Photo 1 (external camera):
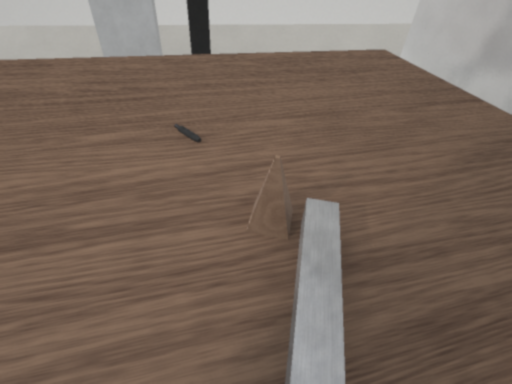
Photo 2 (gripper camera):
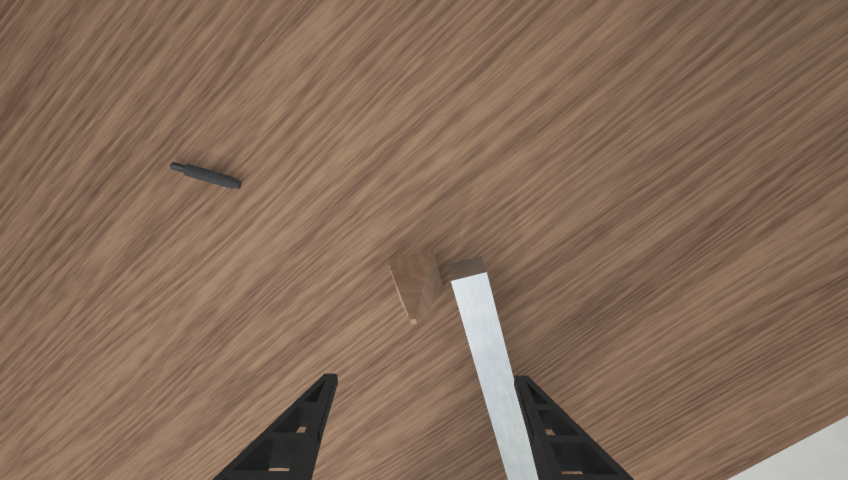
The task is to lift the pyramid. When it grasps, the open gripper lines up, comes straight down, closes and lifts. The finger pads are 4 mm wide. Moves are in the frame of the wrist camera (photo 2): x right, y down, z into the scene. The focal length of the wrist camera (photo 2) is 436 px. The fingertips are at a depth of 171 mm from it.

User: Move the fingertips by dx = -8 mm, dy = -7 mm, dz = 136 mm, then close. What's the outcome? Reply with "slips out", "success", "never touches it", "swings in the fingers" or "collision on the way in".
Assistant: success
